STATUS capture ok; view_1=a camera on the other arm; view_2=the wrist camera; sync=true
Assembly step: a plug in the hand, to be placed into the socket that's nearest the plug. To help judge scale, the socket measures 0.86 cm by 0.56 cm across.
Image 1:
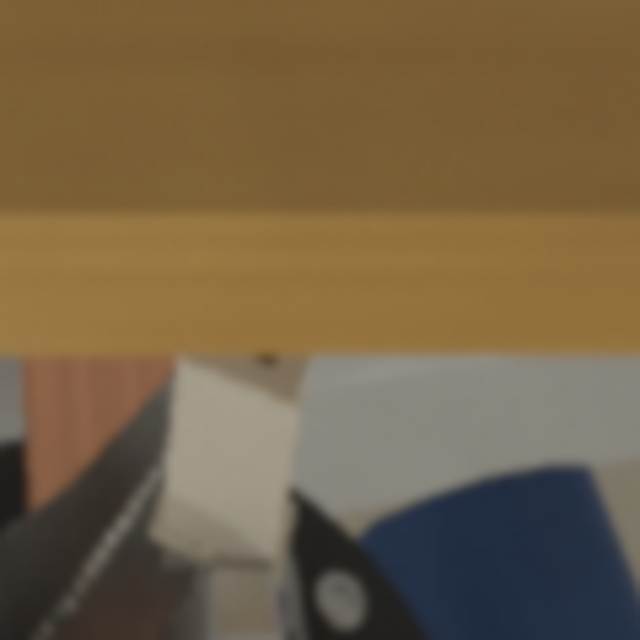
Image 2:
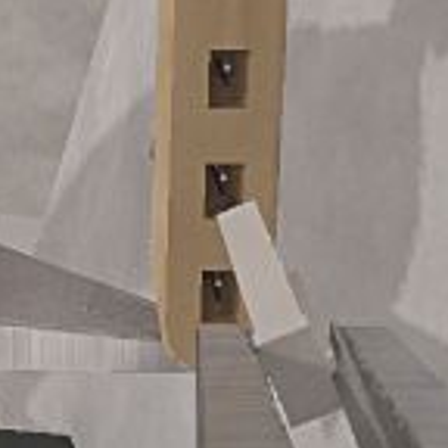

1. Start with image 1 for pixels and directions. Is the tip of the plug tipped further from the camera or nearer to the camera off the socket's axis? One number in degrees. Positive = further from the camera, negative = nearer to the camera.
-1
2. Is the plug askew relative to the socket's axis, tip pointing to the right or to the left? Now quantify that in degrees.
Left, 2 deg
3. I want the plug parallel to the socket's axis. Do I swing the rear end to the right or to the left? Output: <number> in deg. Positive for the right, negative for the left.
-2
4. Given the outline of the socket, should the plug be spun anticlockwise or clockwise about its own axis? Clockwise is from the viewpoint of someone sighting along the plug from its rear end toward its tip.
Clockwise
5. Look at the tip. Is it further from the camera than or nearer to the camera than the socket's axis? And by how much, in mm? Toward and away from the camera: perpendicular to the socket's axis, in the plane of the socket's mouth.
Further, 1.1 mm
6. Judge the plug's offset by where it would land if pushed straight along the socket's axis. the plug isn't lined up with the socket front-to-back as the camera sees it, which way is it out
back, away from the camera
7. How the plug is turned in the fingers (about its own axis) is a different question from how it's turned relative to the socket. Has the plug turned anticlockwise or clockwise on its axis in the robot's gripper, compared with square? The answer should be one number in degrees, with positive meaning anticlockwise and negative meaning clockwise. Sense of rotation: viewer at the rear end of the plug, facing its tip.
+24
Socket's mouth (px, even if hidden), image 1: [227, 209]
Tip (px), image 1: [247, 345]
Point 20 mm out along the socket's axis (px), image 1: [197, 365]
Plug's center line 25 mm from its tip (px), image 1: [225, 504]
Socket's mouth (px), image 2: [224, 191]
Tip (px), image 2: [246, 234]
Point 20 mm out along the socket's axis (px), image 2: [249, 268]
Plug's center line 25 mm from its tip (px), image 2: [291, 353]
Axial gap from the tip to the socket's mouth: 17.3 mm
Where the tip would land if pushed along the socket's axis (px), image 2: [225, 170]
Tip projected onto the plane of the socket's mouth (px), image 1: [279, 209]
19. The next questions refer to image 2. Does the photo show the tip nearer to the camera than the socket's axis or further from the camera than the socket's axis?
Nearer
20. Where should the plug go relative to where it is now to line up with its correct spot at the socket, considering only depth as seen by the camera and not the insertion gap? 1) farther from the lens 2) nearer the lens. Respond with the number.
1
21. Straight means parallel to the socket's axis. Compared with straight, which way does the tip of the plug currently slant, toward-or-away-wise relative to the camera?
Away from the camera
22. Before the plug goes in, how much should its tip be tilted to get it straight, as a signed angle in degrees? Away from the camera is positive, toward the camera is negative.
-2°
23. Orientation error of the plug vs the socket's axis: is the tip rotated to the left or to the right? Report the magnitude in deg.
Left, 1 deg
